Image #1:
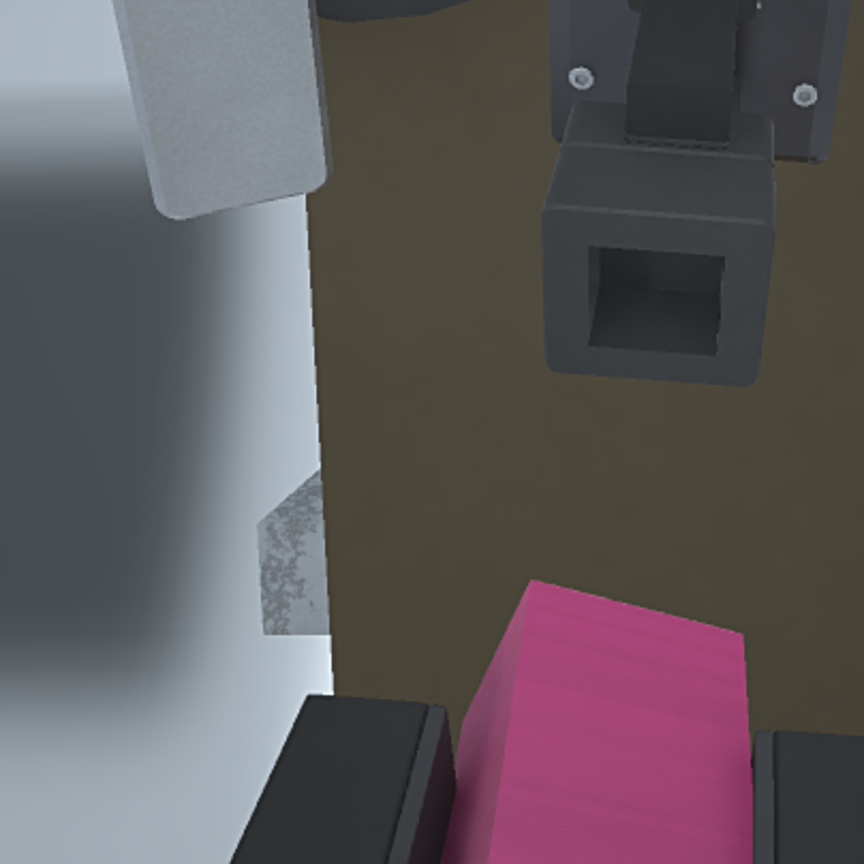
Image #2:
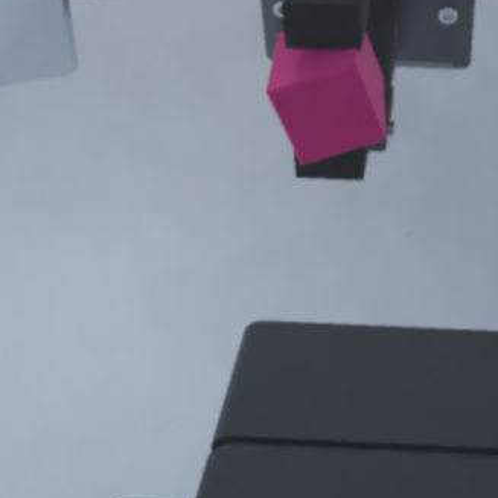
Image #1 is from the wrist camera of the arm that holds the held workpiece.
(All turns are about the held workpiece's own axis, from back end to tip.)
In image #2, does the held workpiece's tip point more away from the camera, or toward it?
toward
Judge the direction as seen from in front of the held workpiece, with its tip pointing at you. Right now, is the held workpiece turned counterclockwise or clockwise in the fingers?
counterclockwise
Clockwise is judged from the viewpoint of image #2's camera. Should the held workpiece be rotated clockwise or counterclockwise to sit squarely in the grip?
clockwise
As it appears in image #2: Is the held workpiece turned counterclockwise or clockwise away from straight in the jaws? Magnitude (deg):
counterclockwise, 19°
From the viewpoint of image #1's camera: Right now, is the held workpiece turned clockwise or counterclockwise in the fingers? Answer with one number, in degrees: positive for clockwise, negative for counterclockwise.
19
